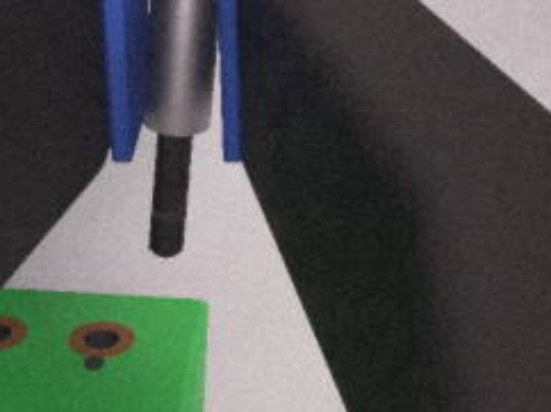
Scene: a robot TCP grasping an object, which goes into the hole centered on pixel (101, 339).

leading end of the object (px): (165,251)
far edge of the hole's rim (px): (102,329)
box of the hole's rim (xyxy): [83, 329, 119, 349]
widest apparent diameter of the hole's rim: 36 px
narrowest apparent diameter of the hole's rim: 19 px
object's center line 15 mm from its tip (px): (176,113)
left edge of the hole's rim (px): (83,339)
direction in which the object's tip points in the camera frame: [-0.11, 0.95, 0.29]
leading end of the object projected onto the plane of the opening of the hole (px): (162,355)
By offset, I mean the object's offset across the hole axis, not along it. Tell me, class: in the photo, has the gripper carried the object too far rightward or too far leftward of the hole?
It has carried it too far rightward.
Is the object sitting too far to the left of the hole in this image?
No
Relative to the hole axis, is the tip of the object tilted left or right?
left
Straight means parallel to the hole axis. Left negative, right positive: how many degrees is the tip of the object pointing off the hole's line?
-2°
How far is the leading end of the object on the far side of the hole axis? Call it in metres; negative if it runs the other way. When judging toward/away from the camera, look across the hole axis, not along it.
-0.003
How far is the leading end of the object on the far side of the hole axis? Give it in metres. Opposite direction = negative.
-0.003
